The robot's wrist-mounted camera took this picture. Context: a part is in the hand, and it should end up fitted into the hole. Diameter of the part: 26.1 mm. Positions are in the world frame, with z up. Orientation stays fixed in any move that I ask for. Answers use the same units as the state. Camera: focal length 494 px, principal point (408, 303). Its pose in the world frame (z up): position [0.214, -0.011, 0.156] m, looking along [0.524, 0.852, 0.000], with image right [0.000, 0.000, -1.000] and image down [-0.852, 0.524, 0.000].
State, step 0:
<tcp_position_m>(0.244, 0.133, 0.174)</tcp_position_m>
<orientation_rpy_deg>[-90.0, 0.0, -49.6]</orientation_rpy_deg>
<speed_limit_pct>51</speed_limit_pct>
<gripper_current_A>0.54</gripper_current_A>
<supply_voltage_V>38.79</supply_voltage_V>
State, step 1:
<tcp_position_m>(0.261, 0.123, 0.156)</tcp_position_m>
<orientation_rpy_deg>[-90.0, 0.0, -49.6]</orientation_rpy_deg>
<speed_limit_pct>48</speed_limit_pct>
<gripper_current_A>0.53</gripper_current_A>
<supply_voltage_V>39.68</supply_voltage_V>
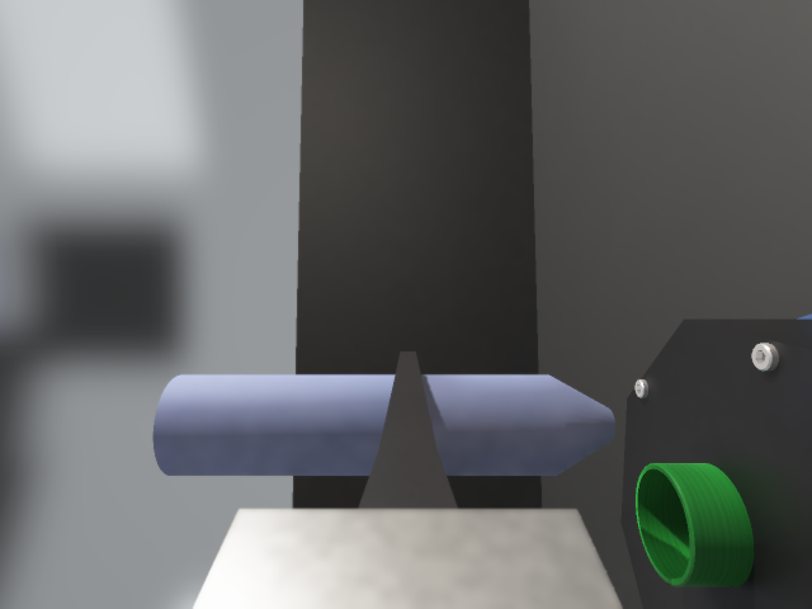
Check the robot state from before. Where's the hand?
(0.261, 0.123, 0.156)
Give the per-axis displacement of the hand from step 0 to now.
(0.017, -0.010, -0.018)
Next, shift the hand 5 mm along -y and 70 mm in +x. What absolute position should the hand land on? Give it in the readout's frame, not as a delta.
(0.331, 0.118, 0.156)
